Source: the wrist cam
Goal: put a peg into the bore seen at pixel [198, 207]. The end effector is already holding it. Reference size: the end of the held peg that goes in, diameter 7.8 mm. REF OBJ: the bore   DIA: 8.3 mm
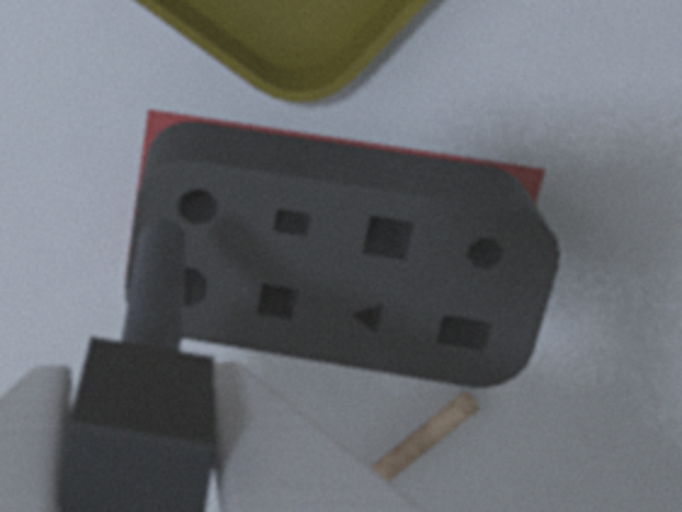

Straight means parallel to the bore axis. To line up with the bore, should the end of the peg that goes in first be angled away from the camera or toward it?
toward

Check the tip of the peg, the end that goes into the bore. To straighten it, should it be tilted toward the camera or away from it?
Toward the camera

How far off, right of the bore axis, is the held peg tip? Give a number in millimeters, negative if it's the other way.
-6

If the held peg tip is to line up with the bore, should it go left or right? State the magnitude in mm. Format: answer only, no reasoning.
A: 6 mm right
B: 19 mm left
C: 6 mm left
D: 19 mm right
A

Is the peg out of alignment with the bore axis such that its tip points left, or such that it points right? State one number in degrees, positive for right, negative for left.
-1.0

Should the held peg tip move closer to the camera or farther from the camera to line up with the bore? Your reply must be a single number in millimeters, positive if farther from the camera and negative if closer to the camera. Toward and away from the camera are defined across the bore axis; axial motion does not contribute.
14

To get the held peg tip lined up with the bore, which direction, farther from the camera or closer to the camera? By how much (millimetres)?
farther, 14 mm
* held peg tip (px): x=163, y=241
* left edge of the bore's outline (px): x=178, y=205
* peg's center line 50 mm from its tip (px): x=146, y=382
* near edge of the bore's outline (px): x=200, y=190
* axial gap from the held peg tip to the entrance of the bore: 43 mm
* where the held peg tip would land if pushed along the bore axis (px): x=178, y=144
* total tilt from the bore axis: 8.7°
